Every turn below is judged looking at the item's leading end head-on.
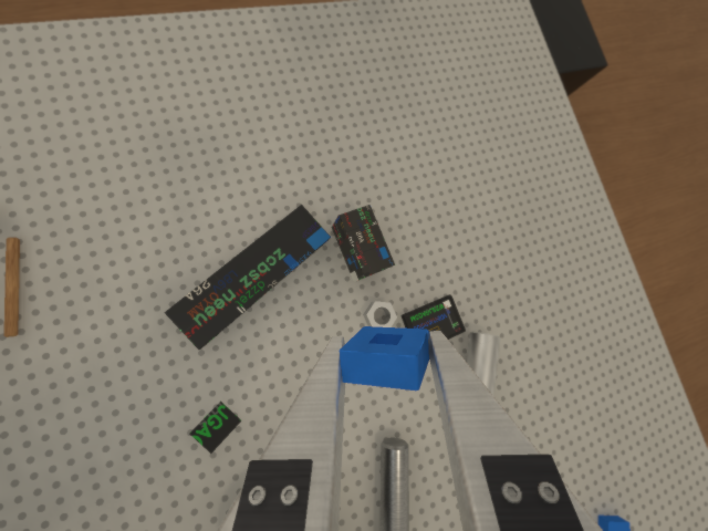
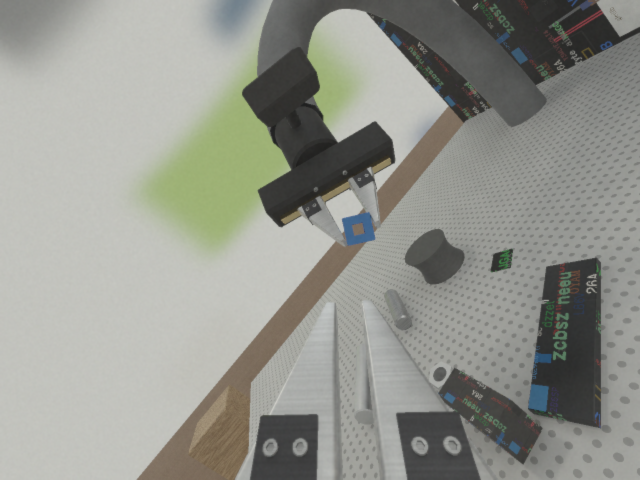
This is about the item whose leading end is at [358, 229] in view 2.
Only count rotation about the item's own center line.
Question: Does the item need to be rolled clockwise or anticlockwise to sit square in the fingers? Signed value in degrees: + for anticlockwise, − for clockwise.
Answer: 16

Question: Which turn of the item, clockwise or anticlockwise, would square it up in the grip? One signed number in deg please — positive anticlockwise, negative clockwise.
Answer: 16
